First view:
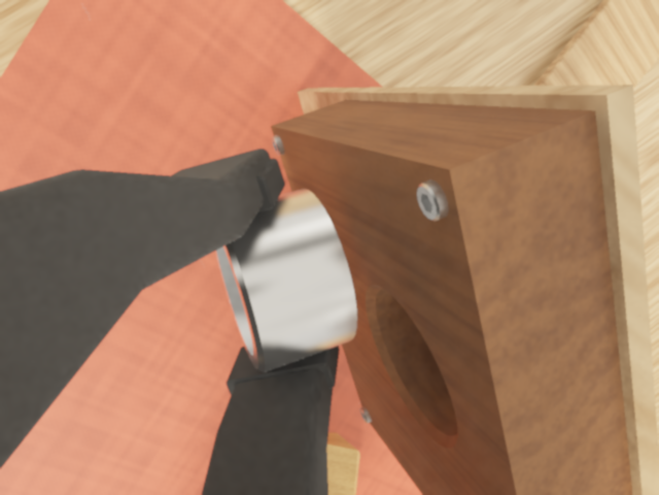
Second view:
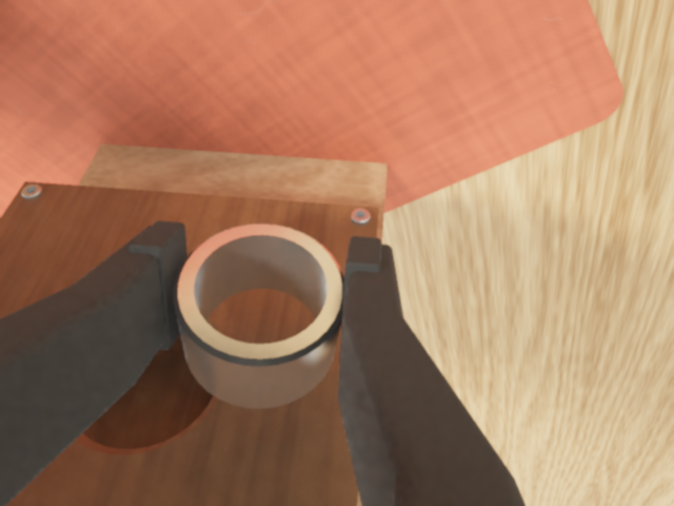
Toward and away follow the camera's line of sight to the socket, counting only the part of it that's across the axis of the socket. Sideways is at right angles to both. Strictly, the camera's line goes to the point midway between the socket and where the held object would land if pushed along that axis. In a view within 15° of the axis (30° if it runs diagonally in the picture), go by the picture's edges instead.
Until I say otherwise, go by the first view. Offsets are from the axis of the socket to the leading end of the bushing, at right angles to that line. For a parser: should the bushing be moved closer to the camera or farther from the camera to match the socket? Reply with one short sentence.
It should be moved farther from the camera.
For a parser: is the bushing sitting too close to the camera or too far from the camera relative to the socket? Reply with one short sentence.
It is too close to the camera.
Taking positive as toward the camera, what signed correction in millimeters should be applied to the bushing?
-9.7 mm
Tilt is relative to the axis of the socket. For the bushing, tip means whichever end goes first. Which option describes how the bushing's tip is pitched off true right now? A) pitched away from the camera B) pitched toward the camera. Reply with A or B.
A
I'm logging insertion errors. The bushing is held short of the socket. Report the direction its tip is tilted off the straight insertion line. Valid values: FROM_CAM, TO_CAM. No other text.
FROM_CAM
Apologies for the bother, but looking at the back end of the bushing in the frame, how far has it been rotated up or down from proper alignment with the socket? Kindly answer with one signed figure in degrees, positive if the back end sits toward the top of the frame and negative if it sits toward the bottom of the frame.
+5.0°
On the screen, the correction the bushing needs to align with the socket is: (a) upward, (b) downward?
(b) downward
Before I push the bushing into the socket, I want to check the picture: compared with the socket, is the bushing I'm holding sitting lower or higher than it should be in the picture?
higher
